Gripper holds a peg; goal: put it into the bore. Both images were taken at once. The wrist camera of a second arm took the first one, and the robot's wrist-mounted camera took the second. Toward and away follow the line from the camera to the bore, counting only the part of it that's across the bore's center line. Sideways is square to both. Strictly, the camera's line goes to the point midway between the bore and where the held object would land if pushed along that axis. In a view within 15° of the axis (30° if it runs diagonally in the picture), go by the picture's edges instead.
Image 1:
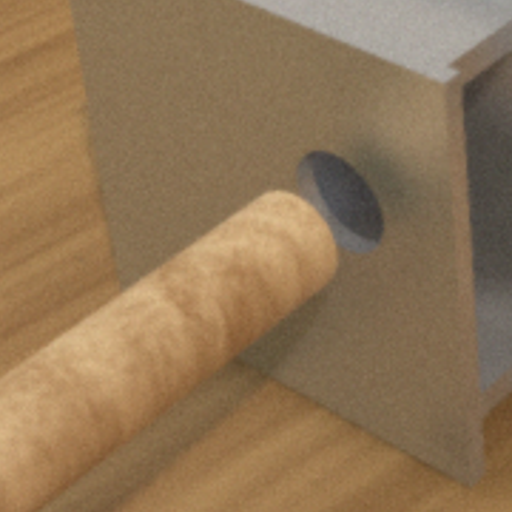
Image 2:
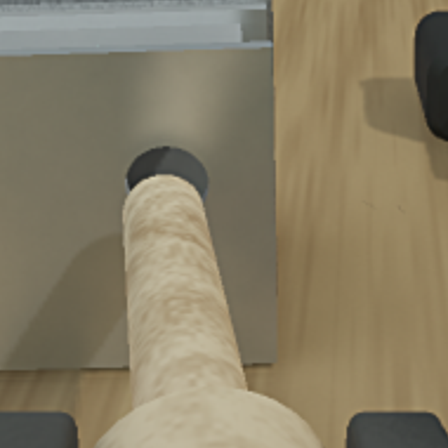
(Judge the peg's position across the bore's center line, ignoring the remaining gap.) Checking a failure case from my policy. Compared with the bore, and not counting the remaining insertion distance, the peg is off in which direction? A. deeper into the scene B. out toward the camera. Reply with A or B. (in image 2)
A
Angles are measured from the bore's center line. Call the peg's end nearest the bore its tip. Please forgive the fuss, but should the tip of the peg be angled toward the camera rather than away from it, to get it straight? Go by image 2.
Yes
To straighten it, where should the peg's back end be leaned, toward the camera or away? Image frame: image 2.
It should be leaned away from the camera.
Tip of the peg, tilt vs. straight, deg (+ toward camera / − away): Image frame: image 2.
-7.4°
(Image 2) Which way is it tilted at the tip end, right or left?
left
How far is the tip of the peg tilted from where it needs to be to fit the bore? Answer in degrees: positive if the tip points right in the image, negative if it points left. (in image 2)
-5.4°
